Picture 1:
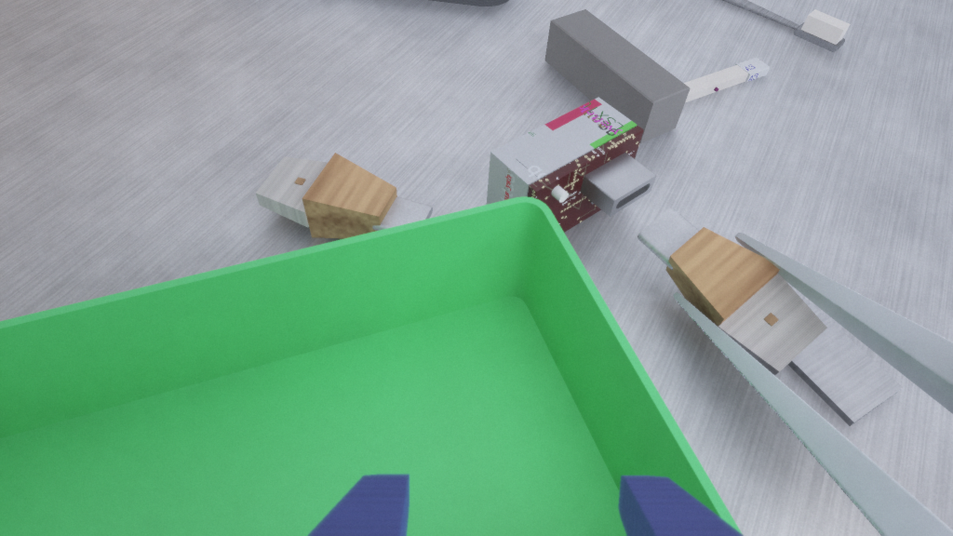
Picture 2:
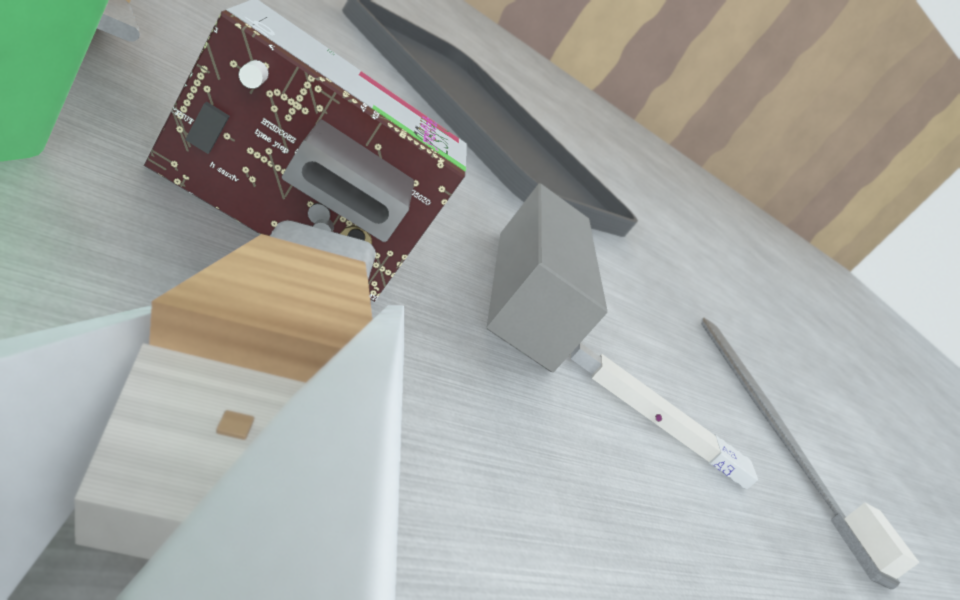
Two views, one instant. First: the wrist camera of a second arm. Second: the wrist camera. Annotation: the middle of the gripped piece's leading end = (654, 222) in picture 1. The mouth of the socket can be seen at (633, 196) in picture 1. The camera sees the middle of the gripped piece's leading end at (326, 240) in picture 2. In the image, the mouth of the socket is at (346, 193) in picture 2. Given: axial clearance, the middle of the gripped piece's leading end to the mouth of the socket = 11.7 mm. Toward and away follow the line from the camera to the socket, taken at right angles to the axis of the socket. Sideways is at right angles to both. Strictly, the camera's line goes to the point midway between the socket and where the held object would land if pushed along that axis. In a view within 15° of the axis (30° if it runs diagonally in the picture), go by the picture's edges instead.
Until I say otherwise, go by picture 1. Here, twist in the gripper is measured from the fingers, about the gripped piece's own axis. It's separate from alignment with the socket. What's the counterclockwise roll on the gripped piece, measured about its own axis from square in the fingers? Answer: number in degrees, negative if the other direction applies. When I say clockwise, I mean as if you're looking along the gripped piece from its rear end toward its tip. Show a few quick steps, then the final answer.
Across its tip, its midline runs from (637, 236) to (670, 208)
Square in the fingers, that would run from (637, 238) to (670, 206)
So it's rolled about 15° clockwise
Final answer: -15

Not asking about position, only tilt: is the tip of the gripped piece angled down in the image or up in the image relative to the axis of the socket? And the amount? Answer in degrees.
3° up

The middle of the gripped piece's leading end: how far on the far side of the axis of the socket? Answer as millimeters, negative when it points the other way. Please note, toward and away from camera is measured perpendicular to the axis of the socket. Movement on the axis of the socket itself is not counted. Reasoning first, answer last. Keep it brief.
Picture 1: tip at (654, 222), socket at (633, 196)
Picture 2: tip at (326, 240), socket at (346, 193)
Let g be the gap along the axis, d the offset away from picture 1's camera, and s the offset downward in picture 1
s ≈ 2.8 mm
In picture 1 it looks 12.6 mm out along the axis: 0.93 g + 0.37 d = 12.6
In picture 2 it looks 9.3 mm out along the axis: 0.37 g + 0.76 d + 0.53 s = 9.3
Solving: g = 11.7 mm, d = 4.6 mm
Final answer: 4.6

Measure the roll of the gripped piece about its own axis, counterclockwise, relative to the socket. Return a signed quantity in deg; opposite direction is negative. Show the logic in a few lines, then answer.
Across its tip, its midline runs from (637, 236) to (670, 208)
Matched to the socket, that would run from (639, 232) to (669, 212)
So it's rolled about 19° counterclockwise
Final answer: 19

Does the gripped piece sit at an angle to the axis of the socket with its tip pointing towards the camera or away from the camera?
Towards

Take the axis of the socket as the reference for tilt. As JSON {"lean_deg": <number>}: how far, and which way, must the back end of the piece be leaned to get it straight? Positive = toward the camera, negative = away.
{"lean_deg": 4}

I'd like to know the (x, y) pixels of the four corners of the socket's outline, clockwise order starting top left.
(617, 202), (651, 181), (648, 190), (615, 210)

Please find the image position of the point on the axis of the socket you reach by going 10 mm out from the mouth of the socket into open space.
(652, 211)

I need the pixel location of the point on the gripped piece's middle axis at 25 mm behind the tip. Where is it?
(704, 266)

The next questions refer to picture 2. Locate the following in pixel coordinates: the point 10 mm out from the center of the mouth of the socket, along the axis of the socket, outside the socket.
(337, 211)

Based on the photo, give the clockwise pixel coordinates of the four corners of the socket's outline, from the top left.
(309, 157), (392, 210), (380, 227), (298, 175)

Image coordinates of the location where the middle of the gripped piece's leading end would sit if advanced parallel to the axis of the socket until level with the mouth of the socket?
(337, 216)

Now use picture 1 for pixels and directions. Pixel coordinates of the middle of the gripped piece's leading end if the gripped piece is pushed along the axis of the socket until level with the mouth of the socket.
(632, 204)
